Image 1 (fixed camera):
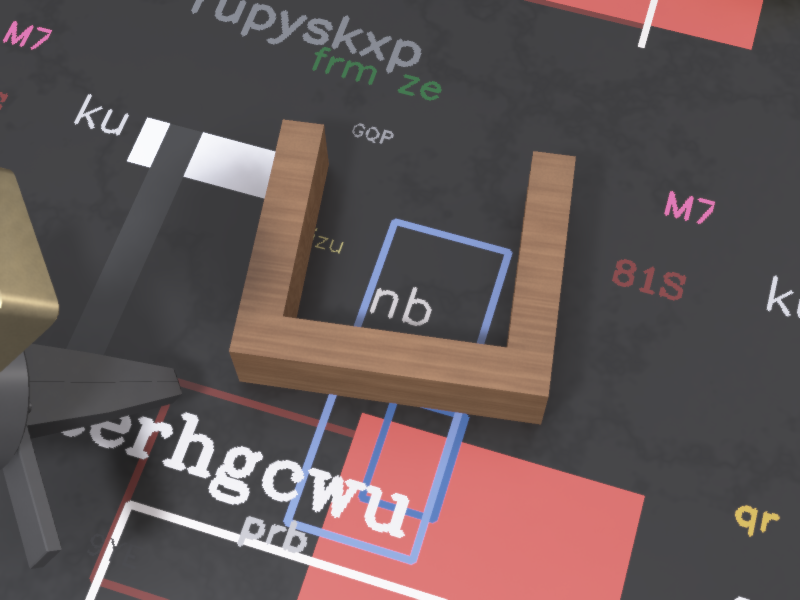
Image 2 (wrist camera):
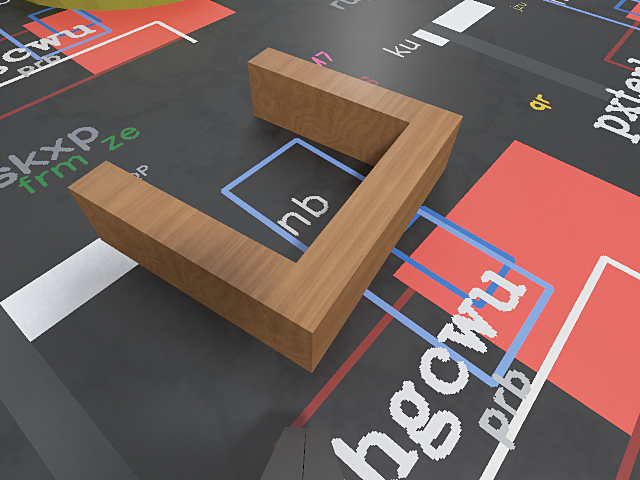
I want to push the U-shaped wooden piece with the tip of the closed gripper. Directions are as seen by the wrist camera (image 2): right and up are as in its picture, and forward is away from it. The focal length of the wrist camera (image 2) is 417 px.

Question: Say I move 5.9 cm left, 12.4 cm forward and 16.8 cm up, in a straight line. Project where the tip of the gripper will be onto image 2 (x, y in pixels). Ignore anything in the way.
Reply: [213, 53]

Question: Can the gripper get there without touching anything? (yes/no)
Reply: no
